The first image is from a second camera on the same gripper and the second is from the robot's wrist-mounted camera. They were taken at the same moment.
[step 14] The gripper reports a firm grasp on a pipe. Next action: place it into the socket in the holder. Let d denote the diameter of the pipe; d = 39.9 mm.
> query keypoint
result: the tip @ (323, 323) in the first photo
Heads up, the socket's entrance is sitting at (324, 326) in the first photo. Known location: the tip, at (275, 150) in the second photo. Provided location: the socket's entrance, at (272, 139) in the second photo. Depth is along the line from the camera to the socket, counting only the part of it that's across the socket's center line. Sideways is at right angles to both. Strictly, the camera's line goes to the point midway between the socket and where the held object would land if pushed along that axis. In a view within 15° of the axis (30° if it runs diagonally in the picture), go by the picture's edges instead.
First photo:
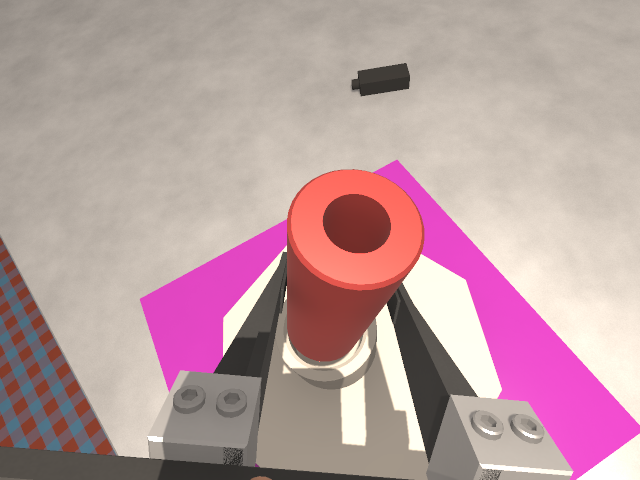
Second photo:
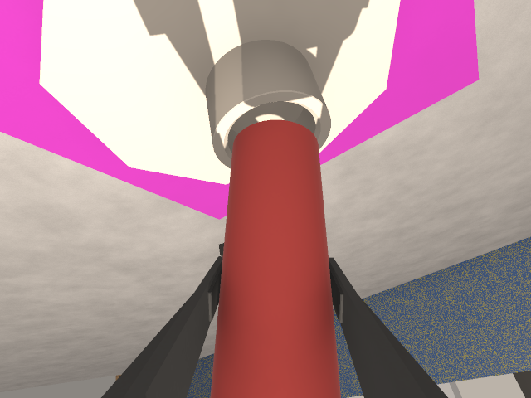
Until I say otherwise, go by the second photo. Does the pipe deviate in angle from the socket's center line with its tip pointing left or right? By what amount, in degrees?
12 deg right
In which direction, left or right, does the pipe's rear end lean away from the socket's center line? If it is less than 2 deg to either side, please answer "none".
left
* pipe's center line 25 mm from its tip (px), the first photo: (328, 309)
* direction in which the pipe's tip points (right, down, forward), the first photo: [-0.08, 0.46, 0.88]
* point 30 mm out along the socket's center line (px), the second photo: (287, 192)
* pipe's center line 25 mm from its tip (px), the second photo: (275, 196)
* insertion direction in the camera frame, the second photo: [-0.19, -0.84, 0.50]
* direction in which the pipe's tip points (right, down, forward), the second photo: [0.02, -0.86, 0.50]
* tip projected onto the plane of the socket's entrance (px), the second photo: (272, 140)
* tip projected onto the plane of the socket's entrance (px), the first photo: (325, 326)
